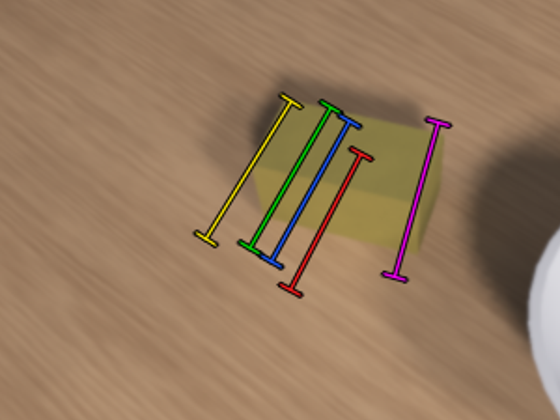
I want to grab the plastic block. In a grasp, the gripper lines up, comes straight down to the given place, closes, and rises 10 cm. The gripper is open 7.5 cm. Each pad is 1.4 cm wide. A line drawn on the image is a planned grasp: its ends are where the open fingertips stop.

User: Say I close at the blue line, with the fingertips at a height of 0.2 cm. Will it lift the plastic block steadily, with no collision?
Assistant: Yes.
